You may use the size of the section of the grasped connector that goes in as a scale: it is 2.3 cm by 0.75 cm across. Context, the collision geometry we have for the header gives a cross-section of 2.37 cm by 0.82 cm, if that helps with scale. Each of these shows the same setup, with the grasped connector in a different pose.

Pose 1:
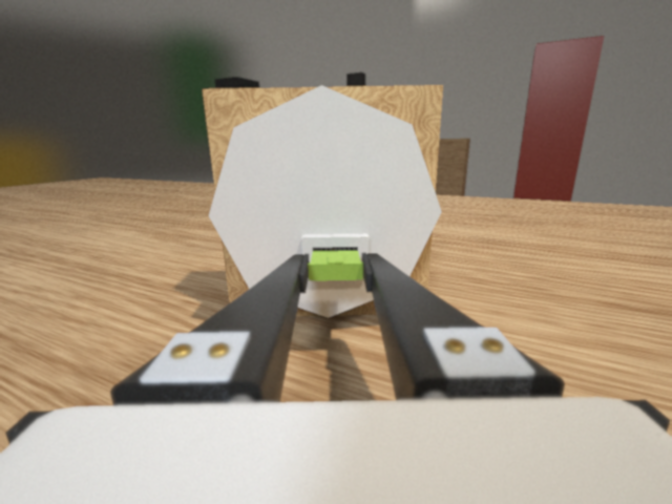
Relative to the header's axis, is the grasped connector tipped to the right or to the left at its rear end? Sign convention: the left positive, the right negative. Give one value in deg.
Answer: 0
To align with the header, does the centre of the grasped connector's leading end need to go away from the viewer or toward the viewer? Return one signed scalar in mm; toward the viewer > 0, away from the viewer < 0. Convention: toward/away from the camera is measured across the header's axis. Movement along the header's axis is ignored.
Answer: 0.0

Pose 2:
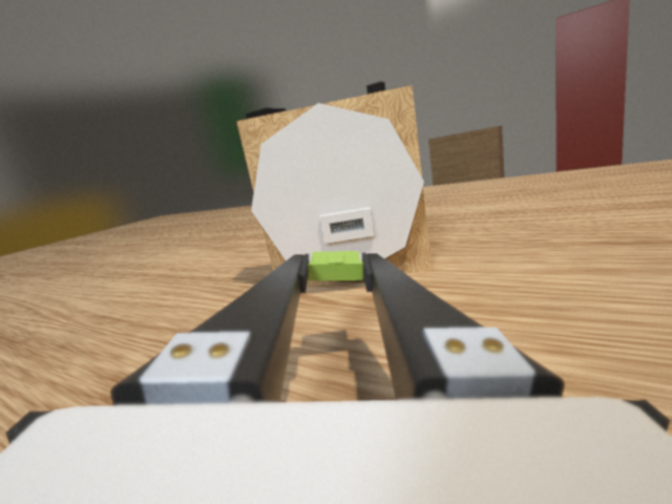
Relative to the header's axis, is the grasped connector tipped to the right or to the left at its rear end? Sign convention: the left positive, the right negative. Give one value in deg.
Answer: -5
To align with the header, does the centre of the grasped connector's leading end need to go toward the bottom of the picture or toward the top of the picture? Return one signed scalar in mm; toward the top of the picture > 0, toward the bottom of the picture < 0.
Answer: 2.7

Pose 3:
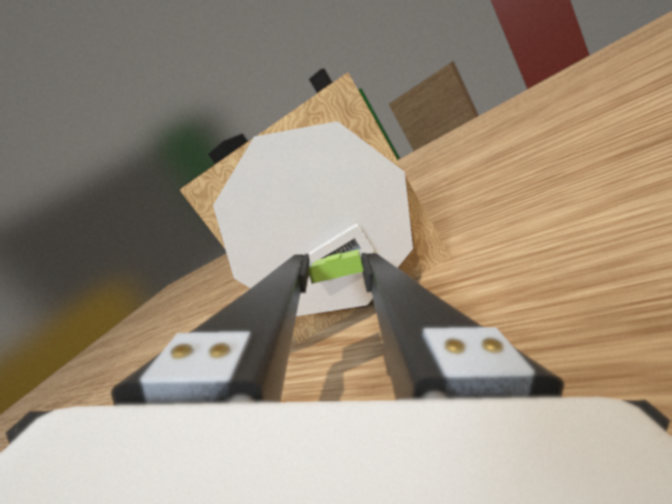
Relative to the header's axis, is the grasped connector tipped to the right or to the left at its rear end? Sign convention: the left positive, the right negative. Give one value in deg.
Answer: 6
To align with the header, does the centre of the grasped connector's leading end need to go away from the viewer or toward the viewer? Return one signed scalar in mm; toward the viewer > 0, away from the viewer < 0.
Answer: -5.3

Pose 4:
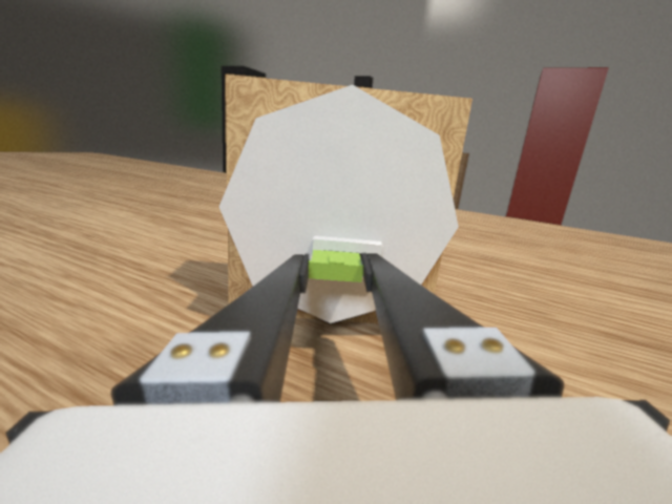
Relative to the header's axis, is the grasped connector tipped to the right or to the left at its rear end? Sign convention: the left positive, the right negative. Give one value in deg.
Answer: 0
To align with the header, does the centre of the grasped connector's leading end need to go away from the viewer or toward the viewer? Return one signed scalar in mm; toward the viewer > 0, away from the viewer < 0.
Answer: -1.1
